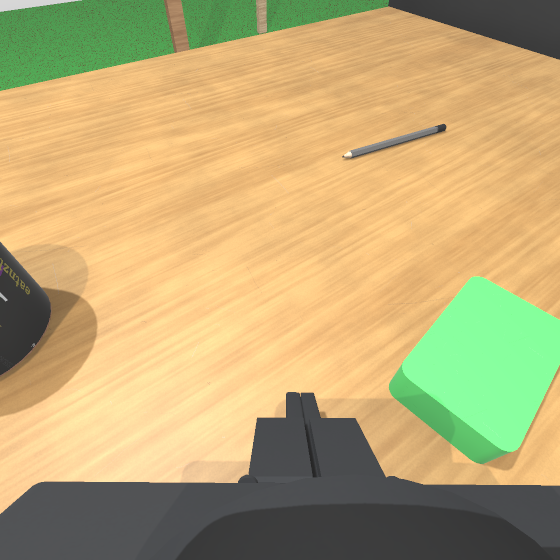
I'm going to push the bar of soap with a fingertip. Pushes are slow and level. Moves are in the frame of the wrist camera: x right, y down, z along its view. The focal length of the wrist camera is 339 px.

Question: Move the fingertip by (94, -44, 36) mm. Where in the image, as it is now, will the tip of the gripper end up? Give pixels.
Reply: (460, 307)

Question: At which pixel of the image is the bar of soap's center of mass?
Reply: (478, 359)

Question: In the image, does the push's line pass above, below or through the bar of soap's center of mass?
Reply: Above it

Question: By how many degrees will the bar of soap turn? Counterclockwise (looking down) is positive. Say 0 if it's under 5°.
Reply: -28

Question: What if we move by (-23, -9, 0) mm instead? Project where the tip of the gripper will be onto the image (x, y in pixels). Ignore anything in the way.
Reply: (249, 389)

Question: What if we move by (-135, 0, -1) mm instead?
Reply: (5, 408)
